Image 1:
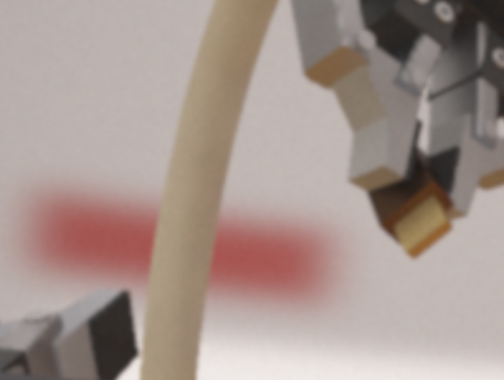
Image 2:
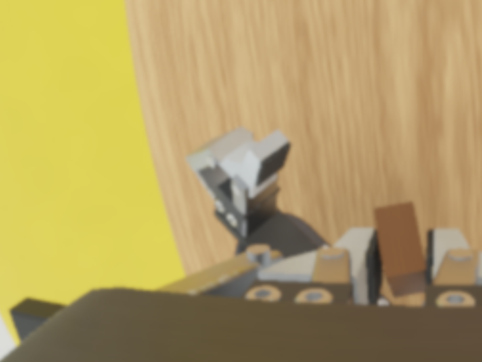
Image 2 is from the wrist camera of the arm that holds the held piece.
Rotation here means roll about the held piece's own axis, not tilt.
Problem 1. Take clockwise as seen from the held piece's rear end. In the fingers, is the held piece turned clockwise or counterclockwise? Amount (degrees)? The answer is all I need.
11.6° counterclockwise
